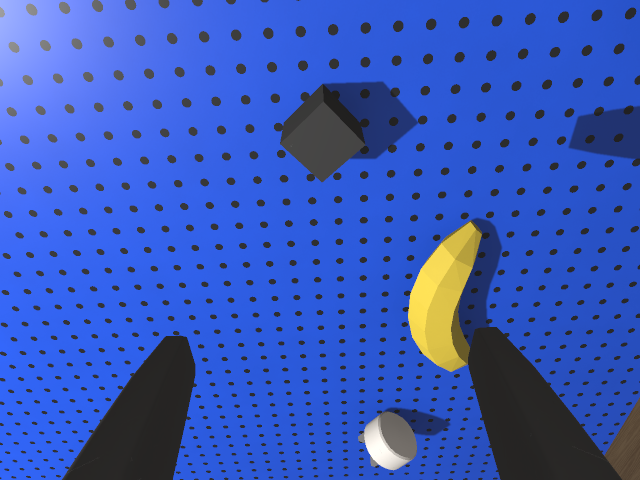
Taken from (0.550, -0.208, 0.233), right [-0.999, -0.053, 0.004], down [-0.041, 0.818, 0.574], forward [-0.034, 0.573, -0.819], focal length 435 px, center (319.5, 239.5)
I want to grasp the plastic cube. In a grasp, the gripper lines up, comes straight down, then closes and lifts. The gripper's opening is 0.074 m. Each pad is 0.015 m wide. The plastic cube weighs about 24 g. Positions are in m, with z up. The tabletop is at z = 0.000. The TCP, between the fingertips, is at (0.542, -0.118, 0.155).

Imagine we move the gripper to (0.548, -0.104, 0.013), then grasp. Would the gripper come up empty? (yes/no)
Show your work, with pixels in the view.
Open fingertips: (245, 166) and (379, 161)
Their height above the table: 0.013 m
Way in: clear.
The fingers overlap it by 0.017 m from their tips.
They meet a corner or a slope.
That's too steep for friction to hold.
Answer: yes

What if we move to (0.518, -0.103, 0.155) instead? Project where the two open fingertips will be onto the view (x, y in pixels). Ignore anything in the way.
(282, 389) and (541, 383)

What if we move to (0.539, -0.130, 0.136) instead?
(212, 273) and (472, 265)

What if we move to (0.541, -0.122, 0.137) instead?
(209, 295) and (460, 288)
